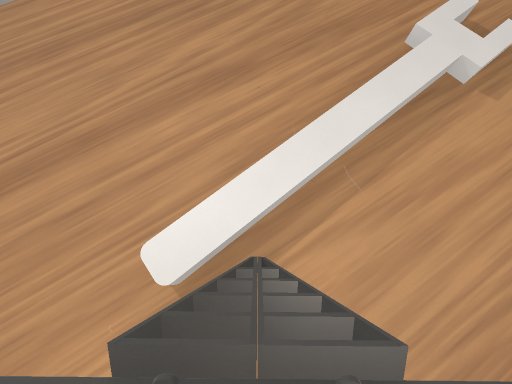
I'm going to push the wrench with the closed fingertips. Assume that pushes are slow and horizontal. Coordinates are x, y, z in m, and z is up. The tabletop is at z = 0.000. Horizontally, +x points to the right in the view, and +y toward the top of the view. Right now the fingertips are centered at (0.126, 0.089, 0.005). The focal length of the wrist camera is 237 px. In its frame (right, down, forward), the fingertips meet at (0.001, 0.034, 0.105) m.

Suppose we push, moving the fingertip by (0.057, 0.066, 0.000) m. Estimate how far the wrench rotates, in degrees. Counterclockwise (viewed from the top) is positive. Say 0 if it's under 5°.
0

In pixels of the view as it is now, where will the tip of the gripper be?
(363, 139)
